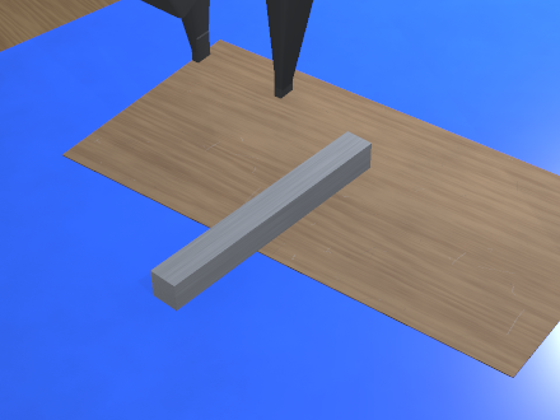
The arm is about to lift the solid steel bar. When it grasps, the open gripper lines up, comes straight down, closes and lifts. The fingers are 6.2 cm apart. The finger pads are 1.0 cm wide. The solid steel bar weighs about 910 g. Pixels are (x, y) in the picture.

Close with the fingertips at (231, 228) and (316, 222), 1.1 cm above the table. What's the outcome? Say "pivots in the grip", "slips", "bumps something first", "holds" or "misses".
bumps something first
